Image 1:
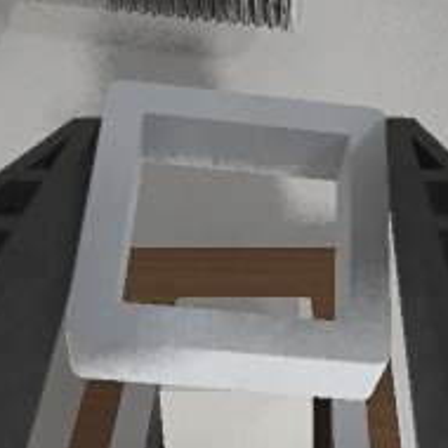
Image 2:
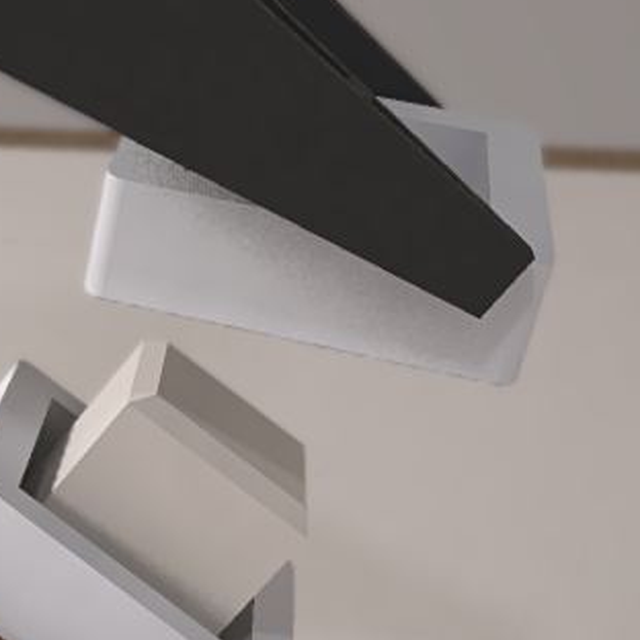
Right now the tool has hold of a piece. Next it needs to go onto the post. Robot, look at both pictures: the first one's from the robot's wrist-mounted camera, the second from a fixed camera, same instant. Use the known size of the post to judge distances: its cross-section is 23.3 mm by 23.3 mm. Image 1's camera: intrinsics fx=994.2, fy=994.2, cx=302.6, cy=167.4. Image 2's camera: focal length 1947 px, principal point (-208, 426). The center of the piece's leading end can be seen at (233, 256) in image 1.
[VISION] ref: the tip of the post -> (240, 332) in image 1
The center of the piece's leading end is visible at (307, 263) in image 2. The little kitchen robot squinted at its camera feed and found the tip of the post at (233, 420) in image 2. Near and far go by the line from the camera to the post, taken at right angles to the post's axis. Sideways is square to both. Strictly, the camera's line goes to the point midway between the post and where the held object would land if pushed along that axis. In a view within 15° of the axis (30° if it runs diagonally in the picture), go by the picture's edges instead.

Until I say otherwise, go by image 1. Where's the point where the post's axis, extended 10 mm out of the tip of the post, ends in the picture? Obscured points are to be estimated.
(238, 281)

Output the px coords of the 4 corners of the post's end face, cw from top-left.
(186, 296), (300, 296), (299, 372), (173, 372)

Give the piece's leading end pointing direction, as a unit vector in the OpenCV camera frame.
[-0.13, 0.56, 0.82]

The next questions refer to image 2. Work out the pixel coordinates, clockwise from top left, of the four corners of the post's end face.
(168, 341), (304, 444), (304, 506), (156, 394)

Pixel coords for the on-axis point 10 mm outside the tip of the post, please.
(294, 351)

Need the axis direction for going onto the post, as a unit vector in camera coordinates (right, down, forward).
[-0.55, 0.73, 0.40]

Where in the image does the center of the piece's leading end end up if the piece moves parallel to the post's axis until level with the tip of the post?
(196, 392)

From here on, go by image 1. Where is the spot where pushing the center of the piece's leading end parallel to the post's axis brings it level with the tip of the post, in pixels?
(237, 353)

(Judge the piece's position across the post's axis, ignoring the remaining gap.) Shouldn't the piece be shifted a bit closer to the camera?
No

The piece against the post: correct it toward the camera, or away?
away

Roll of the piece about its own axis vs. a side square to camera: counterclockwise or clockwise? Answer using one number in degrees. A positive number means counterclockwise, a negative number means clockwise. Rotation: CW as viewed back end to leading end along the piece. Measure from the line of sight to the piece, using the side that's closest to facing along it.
4

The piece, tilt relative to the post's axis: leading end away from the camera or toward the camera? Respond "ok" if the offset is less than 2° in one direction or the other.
Away

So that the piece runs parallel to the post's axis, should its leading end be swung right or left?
Right

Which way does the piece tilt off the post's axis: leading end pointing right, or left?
Left
